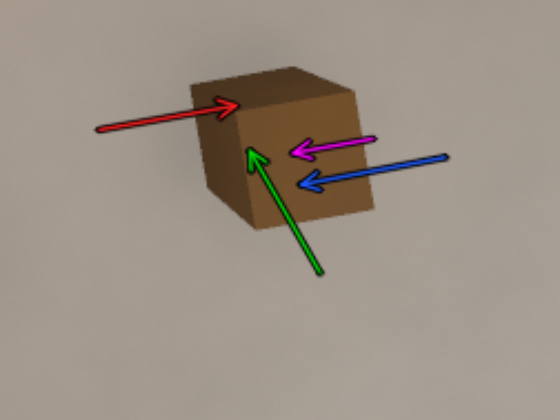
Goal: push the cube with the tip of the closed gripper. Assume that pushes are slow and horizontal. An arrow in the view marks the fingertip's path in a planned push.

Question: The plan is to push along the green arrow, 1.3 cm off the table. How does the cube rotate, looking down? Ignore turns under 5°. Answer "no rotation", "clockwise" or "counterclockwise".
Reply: clockwise
